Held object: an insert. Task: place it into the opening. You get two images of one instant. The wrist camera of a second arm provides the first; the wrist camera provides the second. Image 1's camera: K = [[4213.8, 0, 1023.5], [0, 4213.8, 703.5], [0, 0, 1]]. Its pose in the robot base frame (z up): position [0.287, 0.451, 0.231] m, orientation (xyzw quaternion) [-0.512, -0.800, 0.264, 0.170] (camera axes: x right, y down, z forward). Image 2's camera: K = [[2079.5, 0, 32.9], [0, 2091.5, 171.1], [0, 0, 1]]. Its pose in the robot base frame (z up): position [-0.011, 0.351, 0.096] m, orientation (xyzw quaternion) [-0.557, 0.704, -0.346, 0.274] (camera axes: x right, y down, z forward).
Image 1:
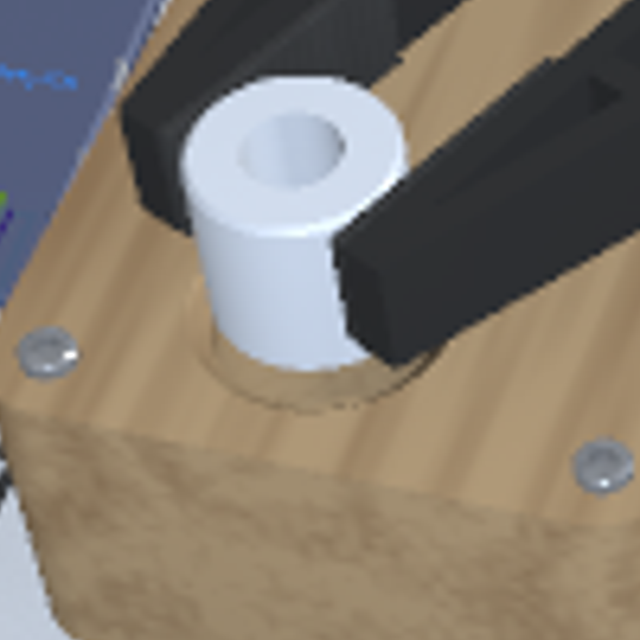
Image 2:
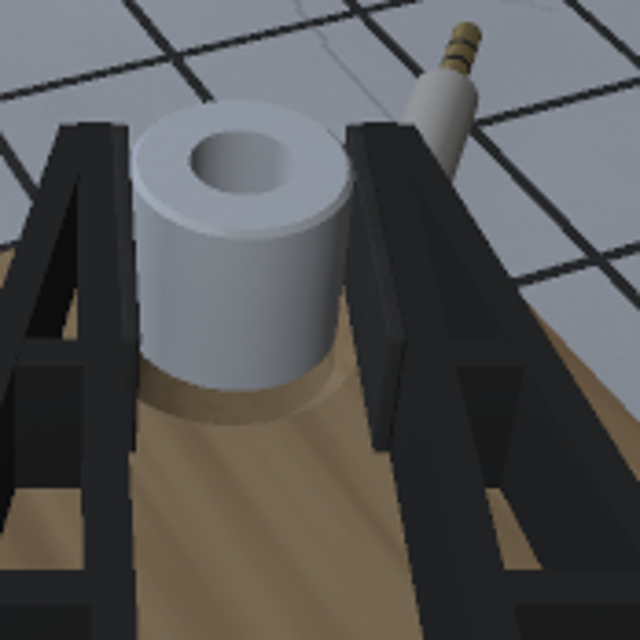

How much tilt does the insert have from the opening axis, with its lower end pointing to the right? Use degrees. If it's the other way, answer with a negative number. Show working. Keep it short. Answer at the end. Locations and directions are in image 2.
Lower end at (231,316)
10 mm back along its center line: (238,219)
If it were straight, that would be at (238,219)
The difference has a component of 0.6 px to the left
At about 13.05 px/mm, that's 0.6 / 13.05 = 0.0 mm
Its top leans asin(0.0 / 10) = 0° that way
Answer: 0
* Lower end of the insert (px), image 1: (318,288)
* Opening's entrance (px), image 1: (323,307)
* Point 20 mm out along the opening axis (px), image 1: (287,127)
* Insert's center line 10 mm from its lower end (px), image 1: (301,200)
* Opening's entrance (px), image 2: (223,329)
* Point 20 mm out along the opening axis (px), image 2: (238,129)
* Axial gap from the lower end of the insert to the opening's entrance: 1.6 mm
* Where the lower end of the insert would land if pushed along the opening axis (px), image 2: (229,332)
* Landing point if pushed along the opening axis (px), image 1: (321,302)
